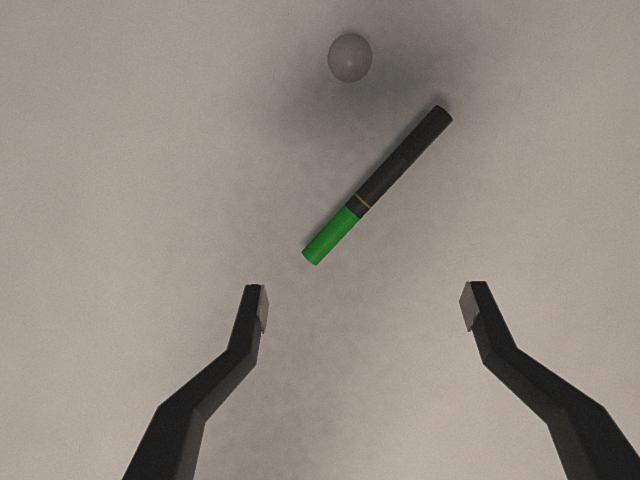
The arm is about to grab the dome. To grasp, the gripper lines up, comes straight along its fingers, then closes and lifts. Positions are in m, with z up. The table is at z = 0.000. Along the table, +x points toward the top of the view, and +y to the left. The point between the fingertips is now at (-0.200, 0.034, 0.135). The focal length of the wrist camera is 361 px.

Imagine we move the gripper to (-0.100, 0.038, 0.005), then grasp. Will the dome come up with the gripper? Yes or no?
No
